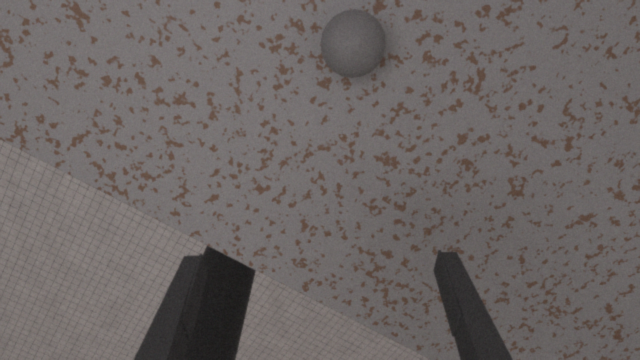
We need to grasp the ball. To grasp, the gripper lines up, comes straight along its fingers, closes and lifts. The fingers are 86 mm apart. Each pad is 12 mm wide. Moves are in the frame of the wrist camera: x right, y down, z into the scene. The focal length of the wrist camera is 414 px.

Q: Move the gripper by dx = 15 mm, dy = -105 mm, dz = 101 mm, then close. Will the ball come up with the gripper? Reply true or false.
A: true

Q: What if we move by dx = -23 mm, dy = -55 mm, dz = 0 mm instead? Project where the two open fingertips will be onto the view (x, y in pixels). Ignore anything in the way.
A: (143, 115) and (374, 111)

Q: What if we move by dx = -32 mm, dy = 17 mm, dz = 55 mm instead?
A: (173, 275) and (342, 272)
